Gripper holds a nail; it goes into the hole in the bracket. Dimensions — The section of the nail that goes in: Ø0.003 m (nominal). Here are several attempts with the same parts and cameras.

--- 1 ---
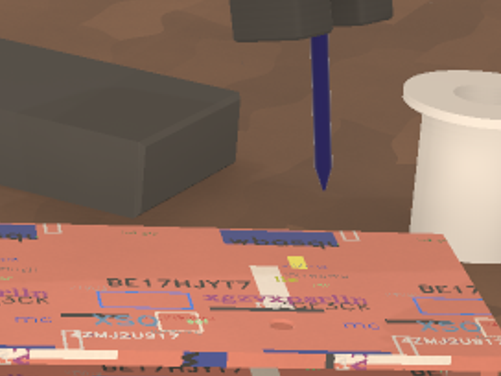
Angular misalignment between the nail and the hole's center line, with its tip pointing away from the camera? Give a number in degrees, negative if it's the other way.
8.1

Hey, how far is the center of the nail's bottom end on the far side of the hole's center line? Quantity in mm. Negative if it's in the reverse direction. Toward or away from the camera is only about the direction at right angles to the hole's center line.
-4

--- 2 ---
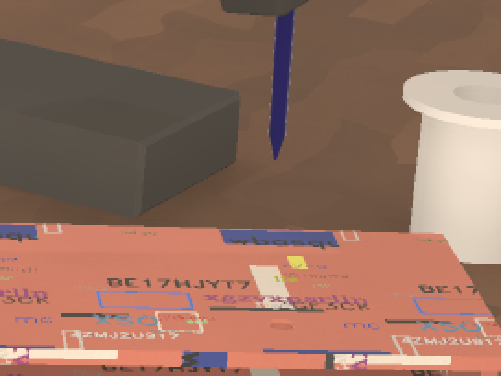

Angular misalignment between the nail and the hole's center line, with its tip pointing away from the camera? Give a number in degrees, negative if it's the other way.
-0.2

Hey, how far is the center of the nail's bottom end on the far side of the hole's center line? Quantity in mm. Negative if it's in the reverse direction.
1

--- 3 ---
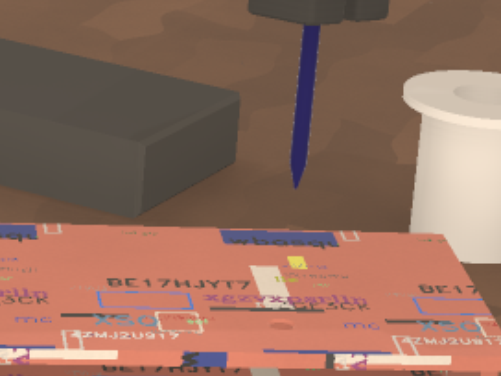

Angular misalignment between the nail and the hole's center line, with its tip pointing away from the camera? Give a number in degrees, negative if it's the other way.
-7.2

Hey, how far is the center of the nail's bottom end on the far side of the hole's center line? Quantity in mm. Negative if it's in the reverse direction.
0

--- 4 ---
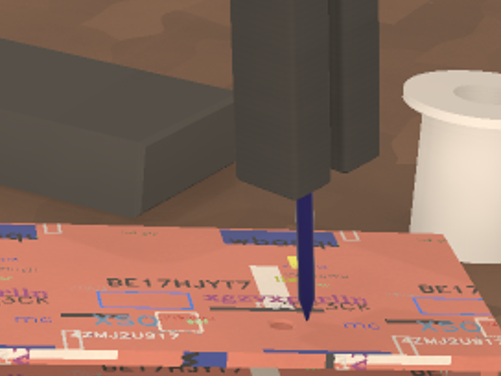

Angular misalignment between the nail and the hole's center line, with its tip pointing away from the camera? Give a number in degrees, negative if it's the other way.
7.5

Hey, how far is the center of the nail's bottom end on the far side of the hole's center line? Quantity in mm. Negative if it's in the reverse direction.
1

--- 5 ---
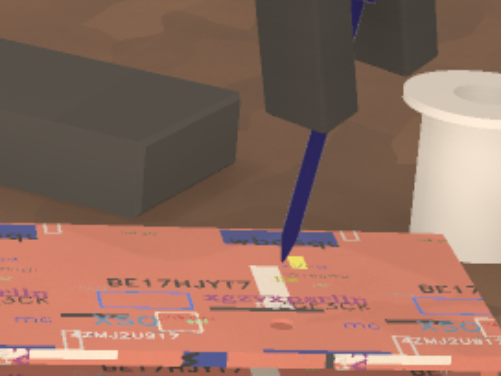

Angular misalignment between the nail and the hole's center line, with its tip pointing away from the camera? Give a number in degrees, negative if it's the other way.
-17.0

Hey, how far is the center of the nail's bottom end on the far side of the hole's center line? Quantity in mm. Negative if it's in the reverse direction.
1

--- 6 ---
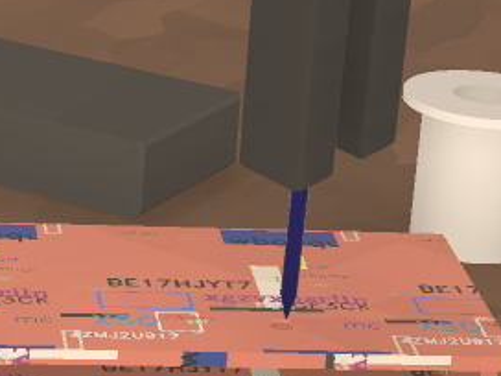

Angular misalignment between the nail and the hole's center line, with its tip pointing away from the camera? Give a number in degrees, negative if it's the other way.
0.2

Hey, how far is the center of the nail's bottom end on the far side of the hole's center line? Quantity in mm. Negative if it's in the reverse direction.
1

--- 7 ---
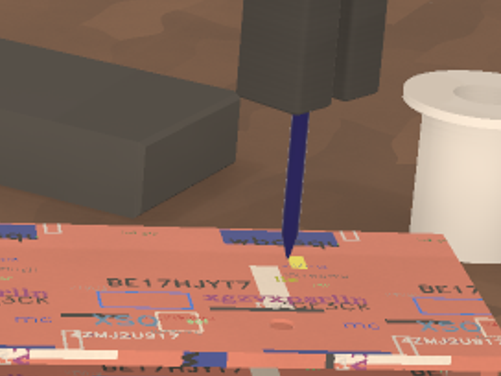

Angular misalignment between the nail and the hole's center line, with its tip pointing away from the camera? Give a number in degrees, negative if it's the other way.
0.0

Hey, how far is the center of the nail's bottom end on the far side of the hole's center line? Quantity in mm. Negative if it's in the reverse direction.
0

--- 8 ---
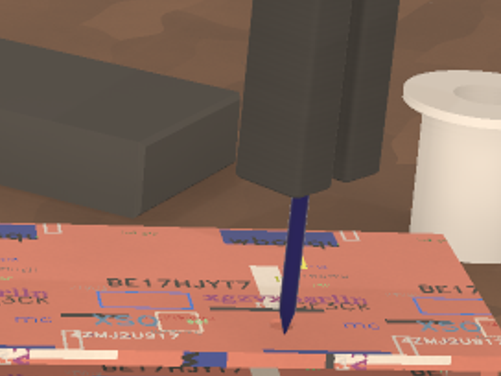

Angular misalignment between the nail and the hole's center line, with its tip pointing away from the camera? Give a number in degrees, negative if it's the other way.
2.4

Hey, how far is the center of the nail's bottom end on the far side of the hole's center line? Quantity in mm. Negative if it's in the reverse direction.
-4
